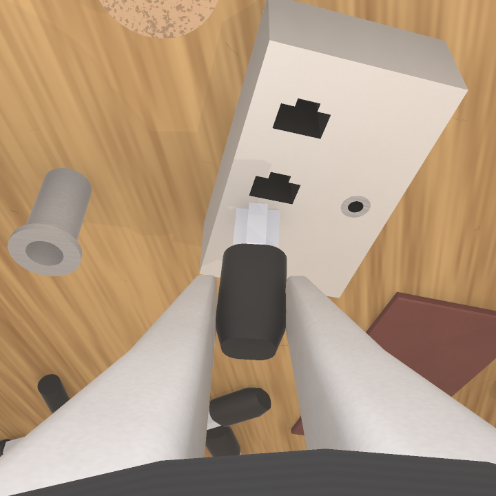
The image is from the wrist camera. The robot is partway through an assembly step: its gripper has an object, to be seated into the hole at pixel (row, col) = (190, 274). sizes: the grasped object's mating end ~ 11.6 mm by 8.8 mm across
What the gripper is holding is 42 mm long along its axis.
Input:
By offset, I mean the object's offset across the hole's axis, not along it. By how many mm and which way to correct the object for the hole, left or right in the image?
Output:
4.6 mm right
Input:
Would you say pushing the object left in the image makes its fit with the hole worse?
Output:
Yes
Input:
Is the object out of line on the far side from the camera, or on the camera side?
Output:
On the far side from the camera, 9.3 mm.
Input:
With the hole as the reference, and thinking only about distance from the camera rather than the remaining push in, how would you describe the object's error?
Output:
Further from the camera than the target
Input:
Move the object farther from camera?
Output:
No
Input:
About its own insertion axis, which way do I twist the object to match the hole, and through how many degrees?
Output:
Clockwise, through 13 degrees.
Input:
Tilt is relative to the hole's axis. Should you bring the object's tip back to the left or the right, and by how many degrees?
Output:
The left, 3°
